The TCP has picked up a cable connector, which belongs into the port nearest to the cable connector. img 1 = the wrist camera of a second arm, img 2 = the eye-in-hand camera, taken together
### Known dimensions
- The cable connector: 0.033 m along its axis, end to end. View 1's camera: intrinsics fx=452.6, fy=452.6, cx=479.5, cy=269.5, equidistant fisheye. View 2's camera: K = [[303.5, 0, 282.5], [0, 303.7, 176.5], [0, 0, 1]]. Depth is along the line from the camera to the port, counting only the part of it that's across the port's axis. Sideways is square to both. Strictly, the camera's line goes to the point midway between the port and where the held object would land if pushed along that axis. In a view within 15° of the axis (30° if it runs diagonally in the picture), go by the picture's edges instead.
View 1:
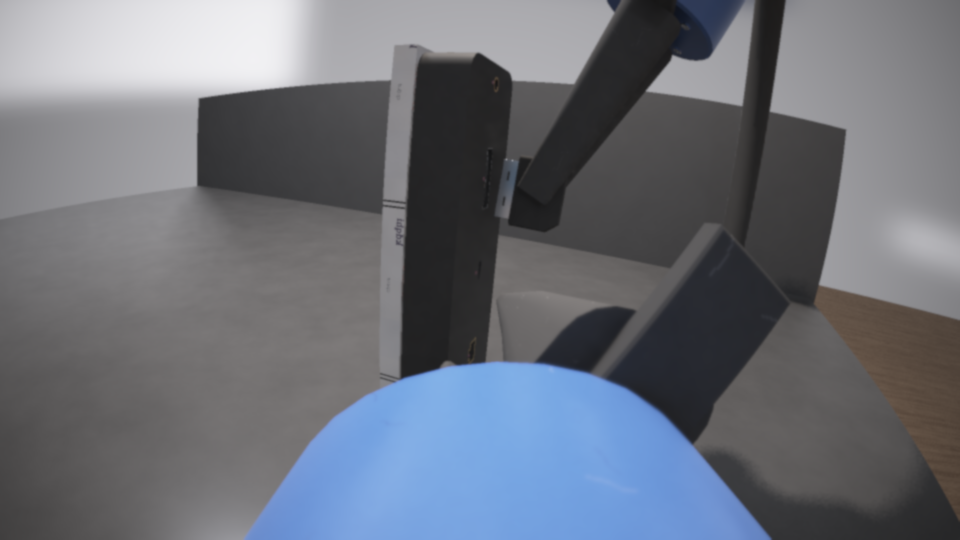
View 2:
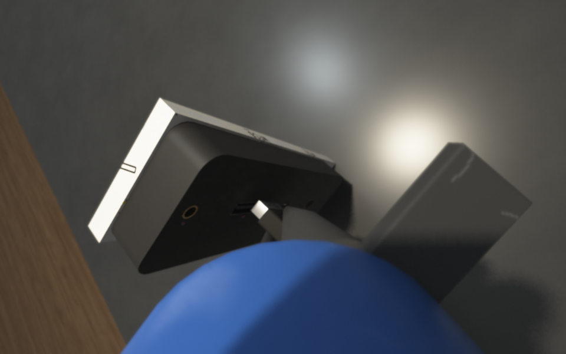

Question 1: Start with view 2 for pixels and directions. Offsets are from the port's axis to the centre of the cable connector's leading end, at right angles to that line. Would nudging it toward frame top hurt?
Yes
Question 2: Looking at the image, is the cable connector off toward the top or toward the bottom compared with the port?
It's off toward the top of the image.
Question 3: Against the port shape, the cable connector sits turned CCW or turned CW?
CW
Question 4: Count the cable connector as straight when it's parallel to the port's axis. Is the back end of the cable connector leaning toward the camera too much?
No
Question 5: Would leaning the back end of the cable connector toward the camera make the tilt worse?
No
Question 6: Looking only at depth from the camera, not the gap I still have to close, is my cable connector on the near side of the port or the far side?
It's on the far side.
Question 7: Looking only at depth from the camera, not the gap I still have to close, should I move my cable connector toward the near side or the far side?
Toward the near side.
